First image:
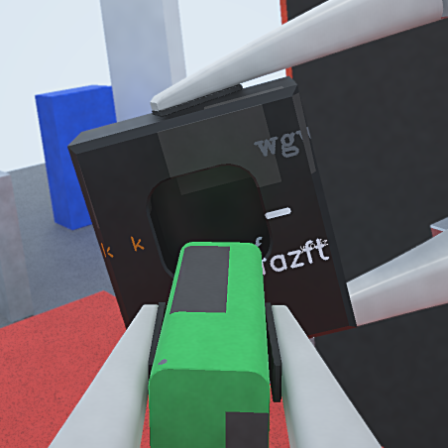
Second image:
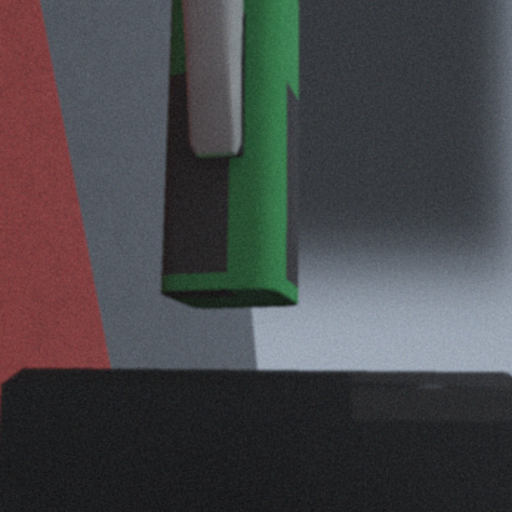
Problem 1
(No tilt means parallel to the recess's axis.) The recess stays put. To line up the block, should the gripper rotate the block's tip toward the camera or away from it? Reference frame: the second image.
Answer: Rotate the tip 2.5° away from the camera.
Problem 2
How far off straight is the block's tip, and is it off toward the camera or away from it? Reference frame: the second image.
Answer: 2.5°, toward the camera
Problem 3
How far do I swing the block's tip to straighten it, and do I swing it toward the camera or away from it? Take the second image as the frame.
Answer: 2.5°, away from the camera
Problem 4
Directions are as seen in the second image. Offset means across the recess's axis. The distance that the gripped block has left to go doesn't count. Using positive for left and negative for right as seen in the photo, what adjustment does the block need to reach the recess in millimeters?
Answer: -8.4 mm
